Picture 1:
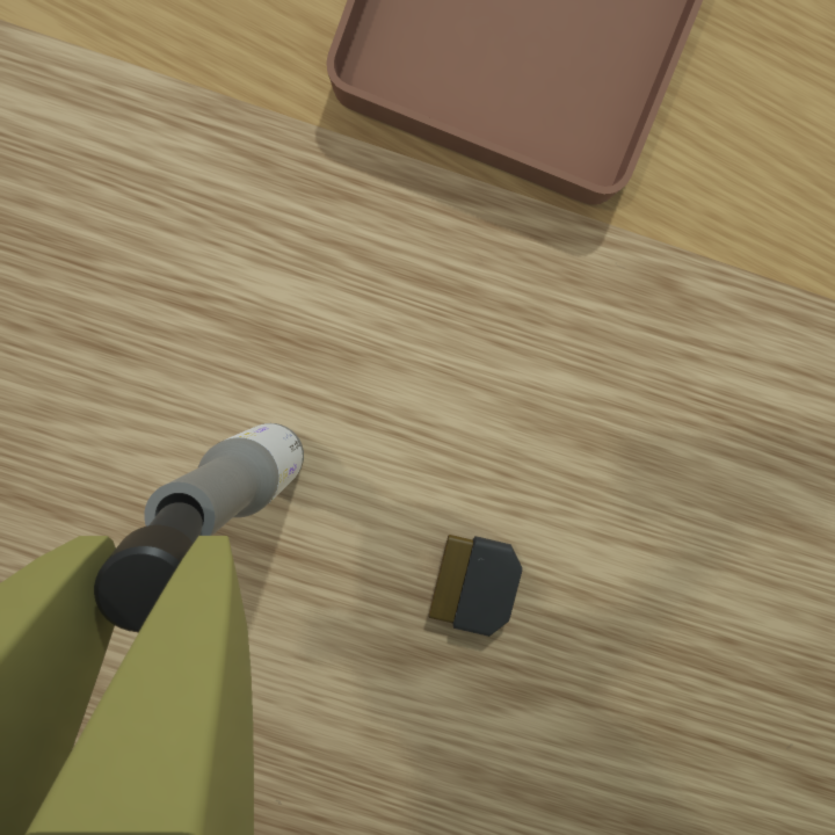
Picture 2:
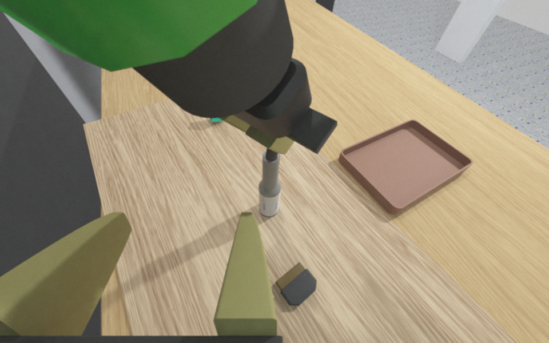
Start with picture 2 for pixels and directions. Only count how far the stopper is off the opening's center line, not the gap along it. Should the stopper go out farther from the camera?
Yes
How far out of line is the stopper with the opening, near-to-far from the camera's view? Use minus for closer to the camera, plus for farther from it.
-1.4 mm
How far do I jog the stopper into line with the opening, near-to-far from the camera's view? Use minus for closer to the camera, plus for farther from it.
+1.4 mm
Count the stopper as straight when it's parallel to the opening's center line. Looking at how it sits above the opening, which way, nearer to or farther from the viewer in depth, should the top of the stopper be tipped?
Away from the viewer
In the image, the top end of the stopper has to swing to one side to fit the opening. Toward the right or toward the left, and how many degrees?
Toward the left, 7°
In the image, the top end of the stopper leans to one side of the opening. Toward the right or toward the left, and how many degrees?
Toward the right, 7°
